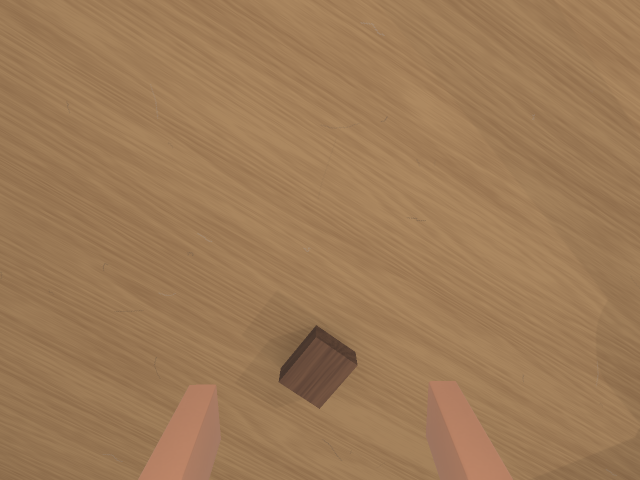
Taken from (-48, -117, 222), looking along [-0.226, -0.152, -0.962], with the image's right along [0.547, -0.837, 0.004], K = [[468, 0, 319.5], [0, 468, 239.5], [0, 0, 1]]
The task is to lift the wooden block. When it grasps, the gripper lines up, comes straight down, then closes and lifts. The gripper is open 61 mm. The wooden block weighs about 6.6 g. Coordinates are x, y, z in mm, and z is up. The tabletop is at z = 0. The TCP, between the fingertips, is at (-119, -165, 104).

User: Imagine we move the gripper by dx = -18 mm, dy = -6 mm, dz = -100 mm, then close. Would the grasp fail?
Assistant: Yes

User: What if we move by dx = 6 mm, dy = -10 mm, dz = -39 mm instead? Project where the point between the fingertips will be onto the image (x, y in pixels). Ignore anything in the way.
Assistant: (353, 348)

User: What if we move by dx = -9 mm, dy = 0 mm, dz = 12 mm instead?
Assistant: (305, 463)

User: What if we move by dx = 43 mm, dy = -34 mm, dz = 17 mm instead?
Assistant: (533, 395)

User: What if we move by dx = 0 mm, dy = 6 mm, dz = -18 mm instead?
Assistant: (307, 367)

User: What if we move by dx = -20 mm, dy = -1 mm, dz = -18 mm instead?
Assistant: (292, 422)

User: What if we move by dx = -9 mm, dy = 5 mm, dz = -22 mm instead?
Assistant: (294, 382)

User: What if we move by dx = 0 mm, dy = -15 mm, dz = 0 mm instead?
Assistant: (363, 434)
